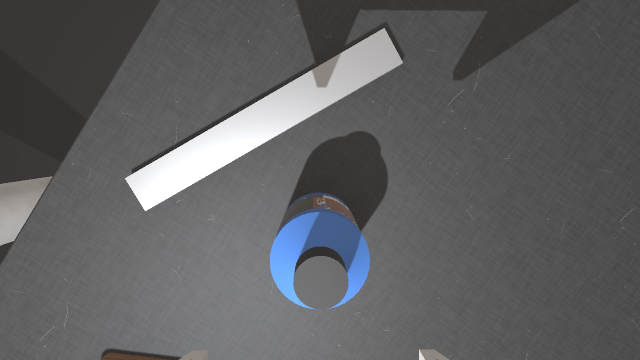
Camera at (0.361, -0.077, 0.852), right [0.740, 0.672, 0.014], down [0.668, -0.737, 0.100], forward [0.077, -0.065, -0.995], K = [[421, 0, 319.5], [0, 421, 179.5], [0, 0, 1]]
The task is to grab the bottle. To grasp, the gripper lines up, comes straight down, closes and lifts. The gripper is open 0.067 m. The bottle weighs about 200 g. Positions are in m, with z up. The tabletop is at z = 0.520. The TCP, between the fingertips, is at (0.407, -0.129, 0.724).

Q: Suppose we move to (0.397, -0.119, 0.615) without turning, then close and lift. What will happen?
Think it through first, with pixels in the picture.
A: Open fingertips: (253, 235) and (370, 235)
Their height above the table: 0.095 m
Way in: clear.
The fingers overlap it by 0.009 m from their tips.
They meet a corner or a slope.
That's too steep for friction to hold.
Answer: It slips out of the fingers as they lift.

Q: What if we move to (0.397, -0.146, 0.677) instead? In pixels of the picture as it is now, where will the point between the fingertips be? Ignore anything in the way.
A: (269, 314)

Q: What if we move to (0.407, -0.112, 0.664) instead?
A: (338, 263)
